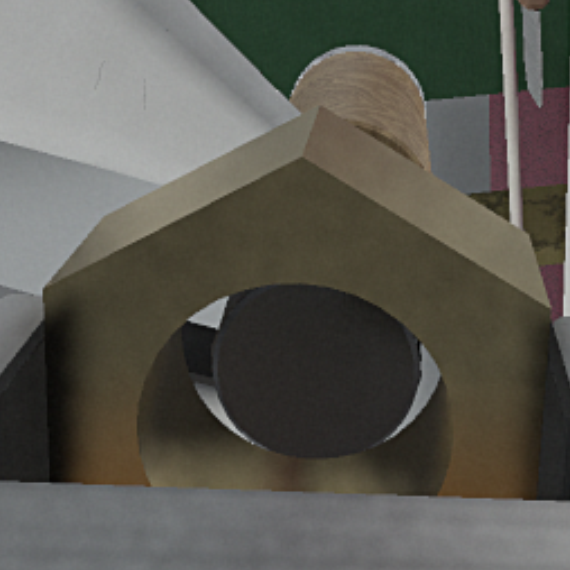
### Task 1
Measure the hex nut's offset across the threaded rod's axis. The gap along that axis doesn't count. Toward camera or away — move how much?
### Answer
9.8 mm away from the camera.
